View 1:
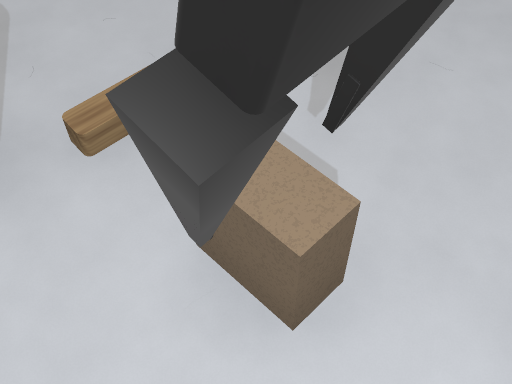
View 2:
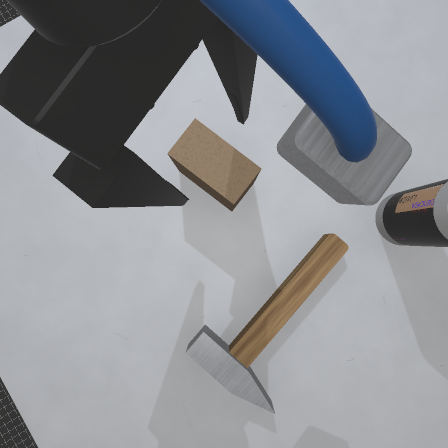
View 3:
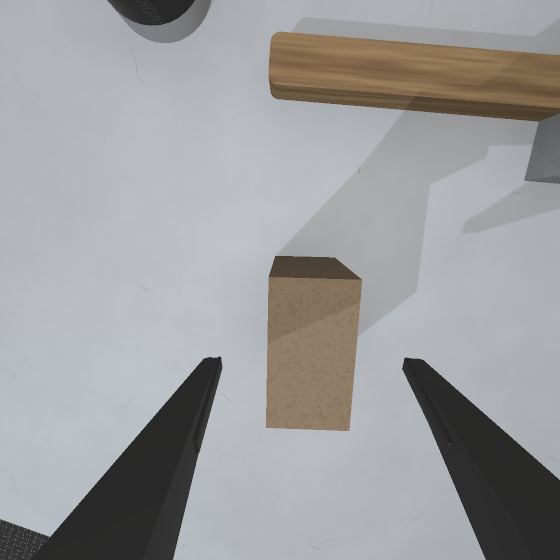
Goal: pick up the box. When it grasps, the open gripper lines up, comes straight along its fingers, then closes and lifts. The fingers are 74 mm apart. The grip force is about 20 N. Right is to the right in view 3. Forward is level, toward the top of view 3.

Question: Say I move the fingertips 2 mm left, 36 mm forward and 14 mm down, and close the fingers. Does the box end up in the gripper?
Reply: Yes.

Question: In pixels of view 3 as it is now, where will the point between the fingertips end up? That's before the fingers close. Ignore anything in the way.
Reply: (305, 269)

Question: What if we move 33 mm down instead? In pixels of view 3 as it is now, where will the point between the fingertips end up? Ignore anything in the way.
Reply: (305, 331)

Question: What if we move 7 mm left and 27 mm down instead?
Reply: (293, 336)

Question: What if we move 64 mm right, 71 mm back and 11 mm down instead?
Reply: (437, 487)

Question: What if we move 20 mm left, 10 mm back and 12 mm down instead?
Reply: (265, 370)

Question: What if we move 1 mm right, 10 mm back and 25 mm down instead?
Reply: (308, 356)

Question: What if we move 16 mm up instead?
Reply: (315, 383)

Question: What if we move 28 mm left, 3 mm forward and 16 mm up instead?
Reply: (237, 374)
